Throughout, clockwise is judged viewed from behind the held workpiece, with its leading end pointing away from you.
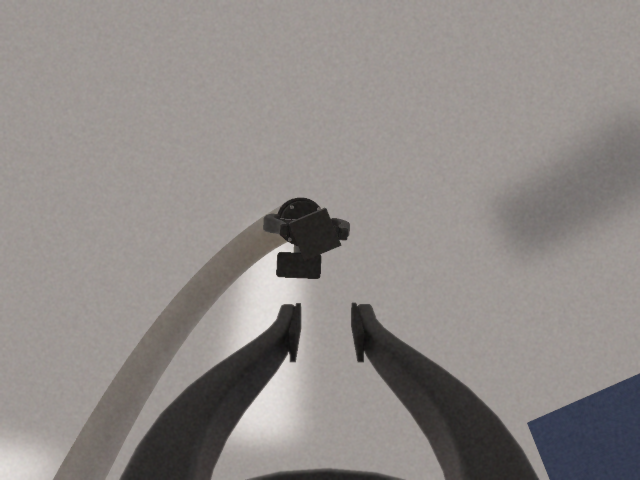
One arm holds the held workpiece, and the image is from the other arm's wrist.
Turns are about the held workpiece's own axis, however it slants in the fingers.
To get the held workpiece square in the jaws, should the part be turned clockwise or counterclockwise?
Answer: counterclockwise

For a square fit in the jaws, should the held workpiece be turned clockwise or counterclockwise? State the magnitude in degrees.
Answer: 27° counterclockwise
